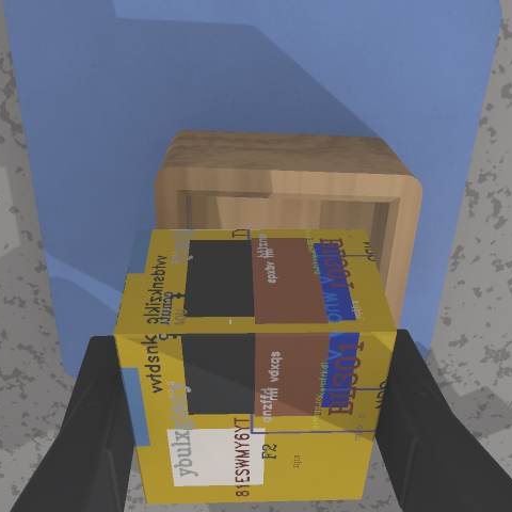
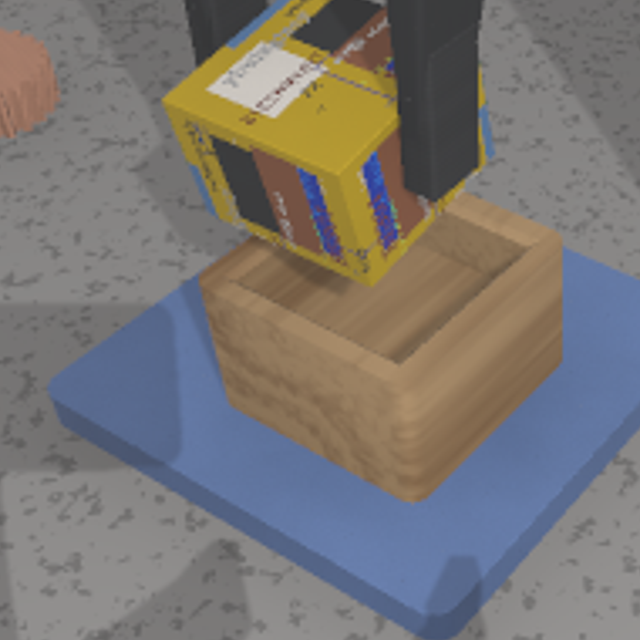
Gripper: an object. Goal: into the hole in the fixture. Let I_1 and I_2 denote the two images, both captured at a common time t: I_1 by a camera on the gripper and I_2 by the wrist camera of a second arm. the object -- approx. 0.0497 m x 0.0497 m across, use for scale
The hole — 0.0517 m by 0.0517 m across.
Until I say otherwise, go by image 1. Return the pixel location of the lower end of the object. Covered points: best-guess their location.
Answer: x=251, y=319
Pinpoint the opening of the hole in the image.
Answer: x=283, y=295
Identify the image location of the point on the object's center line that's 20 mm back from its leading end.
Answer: x=253, y=374
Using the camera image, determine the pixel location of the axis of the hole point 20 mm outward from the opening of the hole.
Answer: x=288, y=331
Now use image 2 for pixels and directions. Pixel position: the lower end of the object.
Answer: x=354, y=184
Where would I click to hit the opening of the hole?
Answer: x=384, y=258
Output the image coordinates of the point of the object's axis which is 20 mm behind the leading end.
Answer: x=336, y=123
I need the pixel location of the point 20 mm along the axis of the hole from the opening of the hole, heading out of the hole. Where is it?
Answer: x=376, y=193
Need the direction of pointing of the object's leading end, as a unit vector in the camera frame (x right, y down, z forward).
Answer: [0.04, 0.62, 0.78]
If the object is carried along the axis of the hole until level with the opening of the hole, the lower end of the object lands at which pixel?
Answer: x=361, y=241
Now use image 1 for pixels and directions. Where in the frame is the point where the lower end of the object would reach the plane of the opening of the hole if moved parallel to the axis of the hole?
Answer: x=250, y=288
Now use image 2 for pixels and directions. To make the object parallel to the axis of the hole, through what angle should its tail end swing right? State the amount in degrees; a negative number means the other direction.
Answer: 6
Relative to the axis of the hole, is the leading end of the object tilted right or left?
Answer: Right
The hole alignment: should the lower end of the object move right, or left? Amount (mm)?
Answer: Right, 5.1 mm
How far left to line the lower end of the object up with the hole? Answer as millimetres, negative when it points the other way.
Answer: -5.1
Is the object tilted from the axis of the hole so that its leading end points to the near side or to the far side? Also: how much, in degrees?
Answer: Far side, 7 degrees
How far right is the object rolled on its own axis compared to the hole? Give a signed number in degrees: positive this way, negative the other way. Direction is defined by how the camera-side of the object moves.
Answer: 2
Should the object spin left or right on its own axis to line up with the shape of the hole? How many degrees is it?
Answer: Left, 2 degrees
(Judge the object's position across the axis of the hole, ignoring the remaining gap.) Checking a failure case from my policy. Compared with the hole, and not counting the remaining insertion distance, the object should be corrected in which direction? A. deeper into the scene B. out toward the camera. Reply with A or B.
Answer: B
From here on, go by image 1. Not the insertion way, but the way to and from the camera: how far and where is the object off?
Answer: 3.0 mm too close to the camera
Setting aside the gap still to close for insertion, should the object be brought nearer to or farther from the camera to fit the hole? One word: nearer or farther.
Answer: farther
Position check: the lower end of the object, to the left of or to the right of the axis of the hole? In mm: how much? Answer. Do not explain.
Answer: Left, 8.8 mm
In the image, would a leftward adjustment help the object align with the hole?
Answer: No
